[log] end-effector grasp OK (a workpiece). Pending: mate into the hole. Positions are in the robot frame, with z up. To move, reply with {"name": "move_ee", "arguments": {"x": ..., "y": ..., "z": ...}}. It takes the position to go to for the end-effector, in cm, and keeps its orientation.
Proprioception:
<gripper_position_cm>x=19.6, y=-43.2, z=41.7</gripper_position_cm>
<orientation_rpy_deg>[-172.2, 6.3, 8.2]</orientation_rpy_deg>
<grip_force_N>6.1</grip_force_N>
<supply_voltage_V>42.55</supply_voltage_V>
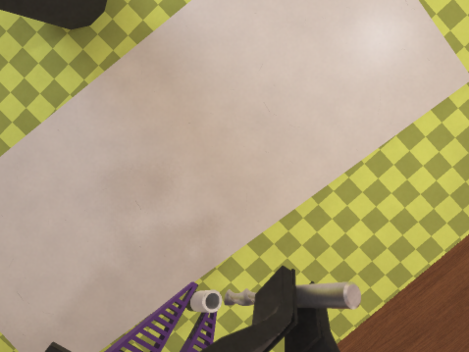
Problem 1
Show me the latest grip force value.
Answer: 6.1 N

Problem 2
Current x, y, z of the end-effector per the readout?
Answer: x=19.6, y=-43.2, z=41.7

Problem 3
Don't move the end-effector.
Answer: {"name": "move_ee", "arguments": {"x": 19.6, "y": -43.2, "z": 41.7}}
